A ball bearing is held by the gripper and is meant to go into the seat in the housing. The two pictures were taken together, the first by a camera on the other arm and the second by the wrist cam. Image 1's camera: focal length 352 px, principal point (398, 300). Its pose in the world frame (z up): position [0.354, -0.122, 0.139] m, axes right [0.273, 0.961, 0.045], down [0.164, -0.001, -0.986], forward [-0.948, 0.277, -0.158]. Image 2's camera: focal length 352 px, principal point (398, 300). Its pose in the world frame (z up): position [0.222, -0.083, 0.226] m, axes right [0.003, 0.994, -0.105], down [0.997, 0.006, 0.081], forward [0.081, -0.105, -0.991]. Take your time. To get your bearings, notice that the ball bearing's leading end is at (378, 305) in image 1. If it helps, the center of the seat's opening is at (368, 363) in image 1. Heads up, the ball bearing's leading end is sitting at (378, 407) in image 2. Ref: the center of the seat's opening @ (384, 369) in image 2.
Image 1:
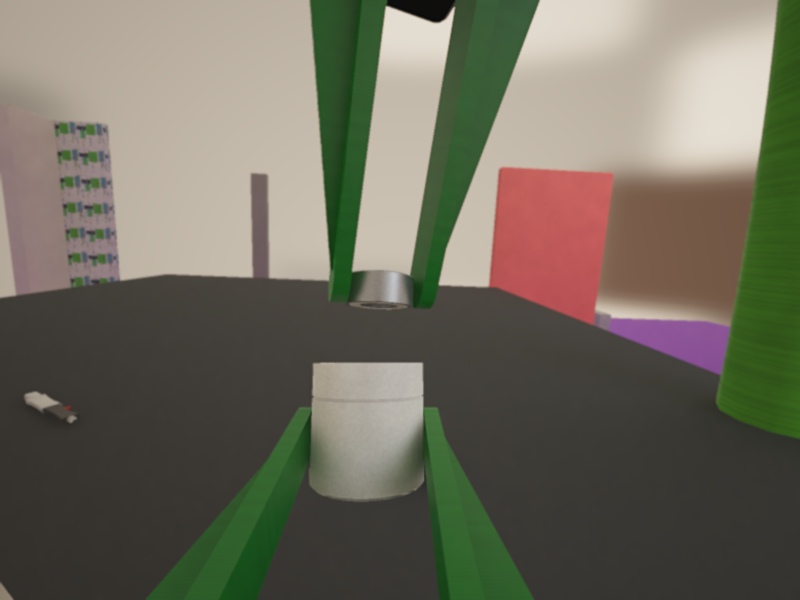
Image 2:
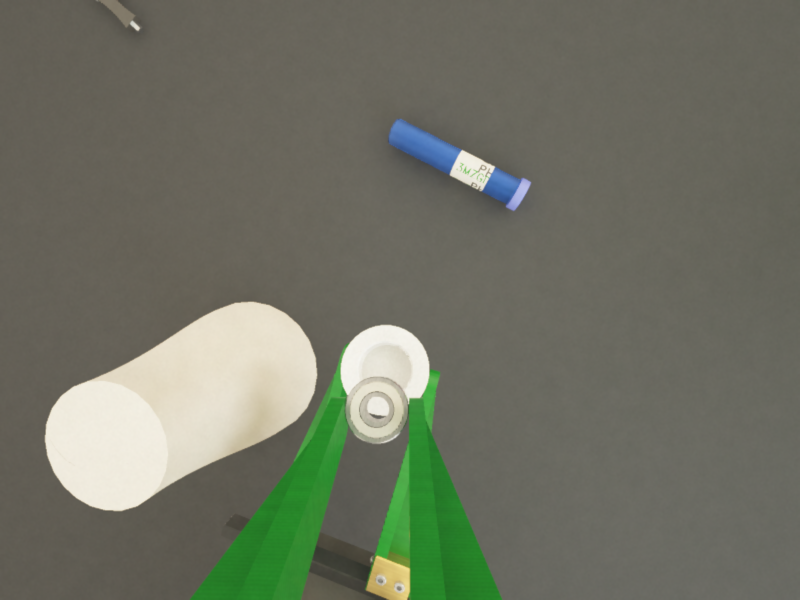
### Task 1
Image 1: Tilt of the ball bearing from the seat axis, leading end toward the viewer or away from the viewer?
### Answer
Away

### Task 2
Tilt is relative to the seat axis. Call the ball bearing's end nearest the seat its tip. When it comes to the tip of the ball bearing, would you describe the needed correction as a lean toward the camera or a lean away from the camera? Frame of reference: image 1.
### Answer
Toward

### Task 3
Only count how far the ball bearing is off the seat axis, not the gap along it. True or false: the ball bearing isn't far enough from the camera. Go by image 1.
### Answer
True

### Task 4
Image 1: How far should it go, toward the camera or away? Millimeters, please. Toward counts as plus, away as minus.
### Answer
-12 mm

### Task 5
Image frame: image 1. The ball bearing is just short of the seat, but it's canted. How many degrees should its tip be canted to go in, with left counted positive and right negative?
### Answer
-2°

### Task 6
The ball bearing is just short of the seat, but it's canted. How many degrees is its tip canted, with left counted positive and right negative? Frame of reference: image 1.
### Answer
+2°
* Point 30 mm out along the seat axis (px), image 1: (369, 264)
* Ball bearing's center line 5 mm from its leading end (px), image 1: (379, 287)
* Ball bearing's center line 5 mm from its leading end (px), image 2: (377, 408)
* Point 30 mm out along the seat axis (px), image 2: (374, 362)
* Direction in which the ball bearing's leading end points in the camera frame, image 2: [0.02, 0.21, 0.98]
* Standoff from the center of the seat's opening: 15 mm
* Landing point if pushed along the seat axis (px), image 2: (383, 405)
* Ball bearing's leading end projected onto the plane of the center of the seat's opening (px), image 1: (378, 363)

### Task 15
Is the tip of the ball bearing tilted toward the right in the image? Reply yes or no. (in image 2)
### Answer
no

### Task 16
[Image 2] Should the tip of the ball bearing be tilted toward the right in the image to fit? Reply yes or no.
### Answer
yes
